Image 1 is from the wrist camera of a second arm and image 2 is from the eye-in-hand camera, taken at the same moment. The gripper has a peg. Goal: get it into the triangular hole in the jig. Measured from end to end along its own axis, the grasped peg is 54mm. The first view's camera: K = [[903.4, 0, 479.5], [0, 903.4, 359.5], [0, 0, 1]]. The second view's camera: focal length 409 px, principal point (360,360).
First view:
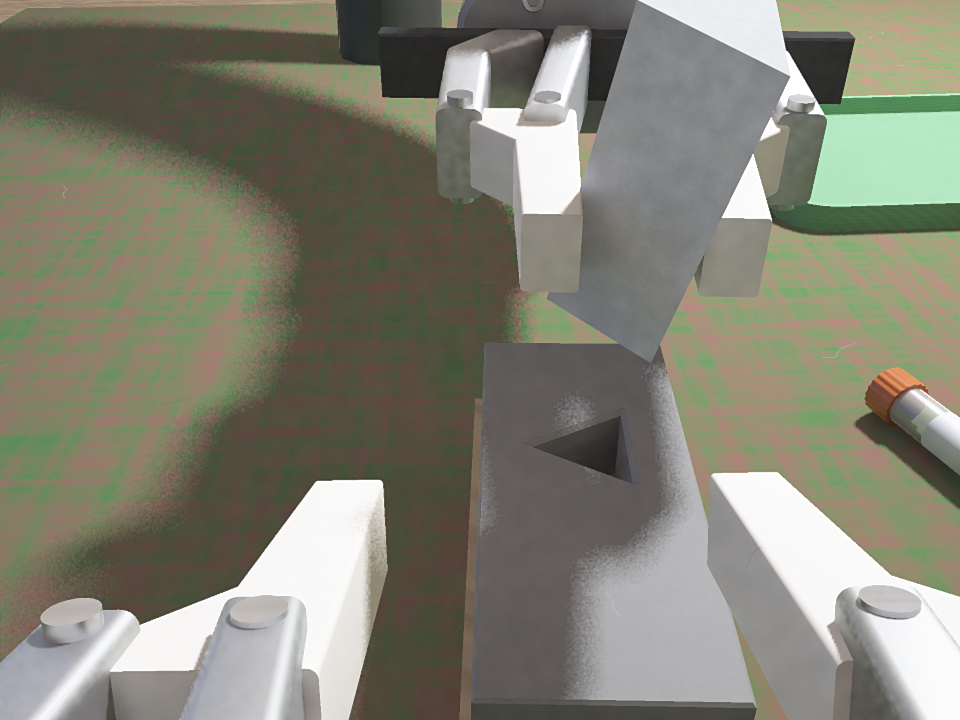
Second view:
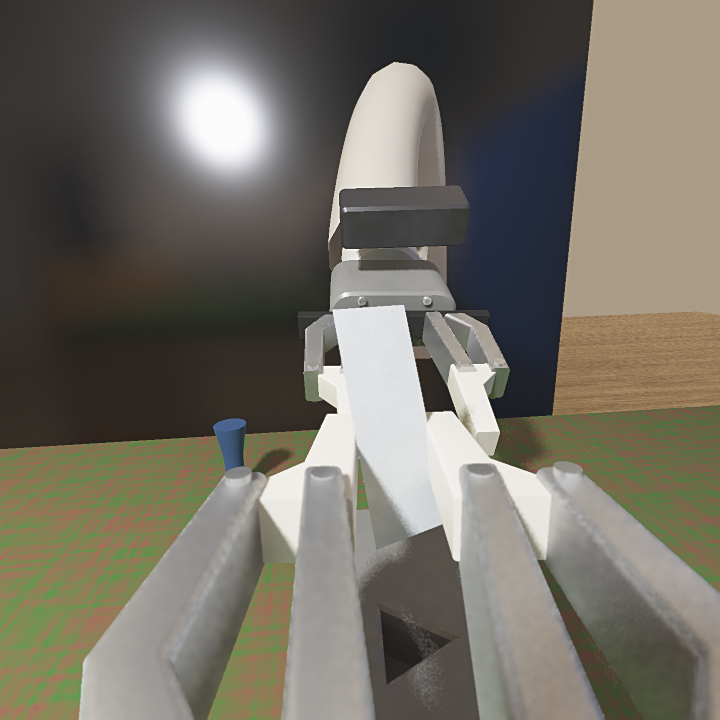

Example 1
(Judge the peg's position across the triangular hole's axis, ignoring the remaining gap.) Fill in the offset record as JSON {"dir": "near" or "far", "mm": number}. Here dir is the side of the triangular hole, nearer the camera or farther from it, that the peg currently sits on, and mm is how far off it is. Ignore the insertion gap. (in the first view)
{"dir": "near", "mm": 3}

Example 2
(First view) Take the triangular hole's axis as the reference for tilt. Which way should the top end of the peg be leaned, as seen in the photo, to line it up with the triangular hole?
Left

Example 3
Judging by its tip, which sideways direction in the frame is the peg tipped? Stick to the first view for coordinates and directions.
Left

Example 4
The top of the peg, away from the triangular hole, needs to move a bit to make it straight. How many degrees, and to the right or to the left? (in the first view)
11° to the left

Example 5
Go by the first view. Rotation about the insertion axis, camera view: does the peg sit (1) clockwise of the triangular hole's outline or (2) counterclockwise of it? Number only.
1

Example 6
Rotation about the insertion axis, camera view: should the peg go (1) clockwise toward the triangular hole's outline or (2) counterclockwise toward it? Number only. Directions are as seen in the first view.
2

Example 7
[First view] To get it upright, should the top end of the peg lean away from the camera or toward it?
away

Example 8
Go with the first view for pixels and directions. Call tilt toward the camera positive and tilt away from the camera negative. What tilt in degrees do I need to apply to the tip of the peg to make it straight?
+19°

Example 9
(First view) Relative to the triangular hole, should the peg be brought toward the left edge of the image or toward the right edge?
It should be brought toward the left edge.
